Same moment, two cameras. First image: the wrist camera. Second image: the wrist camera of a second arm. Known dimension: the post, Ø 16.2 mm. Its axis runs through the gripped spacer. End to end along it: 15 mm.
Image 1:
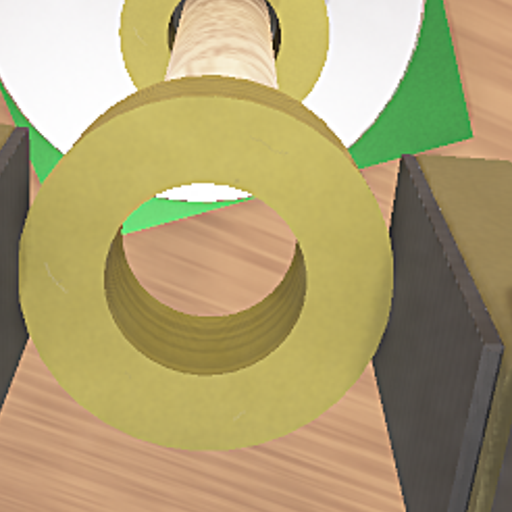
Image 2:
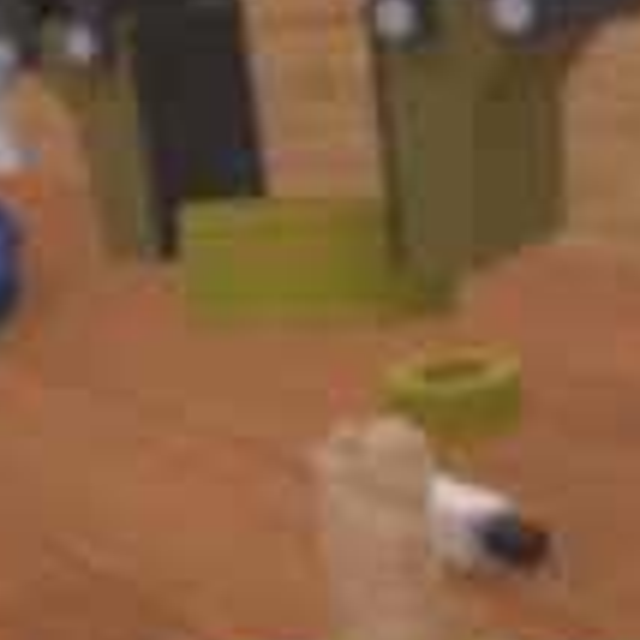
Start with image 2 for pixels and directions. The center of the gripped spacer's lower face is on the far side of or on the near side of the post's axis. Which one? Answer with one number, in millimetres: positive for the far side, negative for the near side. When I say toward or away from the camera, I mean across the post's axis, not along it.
-5
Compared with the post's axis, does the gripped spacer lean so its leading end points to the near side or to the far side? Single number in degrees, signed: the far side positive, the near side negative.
-8
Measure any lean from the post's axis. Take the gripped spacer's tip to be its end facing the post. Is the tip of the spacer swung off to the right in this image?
No.
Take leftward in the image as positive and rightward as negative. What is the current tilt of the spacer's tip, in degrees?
6°
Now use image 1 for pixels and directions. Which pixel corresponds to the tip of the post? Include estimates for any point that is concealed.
(218, 121)
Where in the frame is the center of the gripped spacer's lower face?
(209, 235)
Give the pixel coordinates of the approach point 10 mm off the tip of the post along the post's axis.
(216, 151)
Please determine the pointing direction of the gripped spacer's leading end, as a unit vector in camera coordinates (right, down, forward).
[0.01, -0.23, 0.97]
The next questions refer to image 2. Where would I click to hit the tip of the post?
(367, 432)
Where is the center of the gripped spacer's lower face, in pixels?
(321, 312)
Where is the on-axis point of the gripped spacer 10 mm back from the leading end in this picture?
(319, 236)
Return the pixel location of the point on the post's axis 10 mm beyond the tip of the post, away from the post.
(359, 364)
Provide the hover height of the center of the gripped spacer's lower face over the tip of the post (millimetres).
19 mm
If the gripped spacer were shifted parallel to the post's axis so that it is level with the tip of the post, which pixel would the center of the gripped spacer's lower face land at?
(339, 448)
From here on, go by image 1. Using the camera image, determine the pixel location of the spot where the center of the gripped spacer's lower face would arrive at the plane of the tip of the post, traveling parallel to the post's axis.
(214, 167)
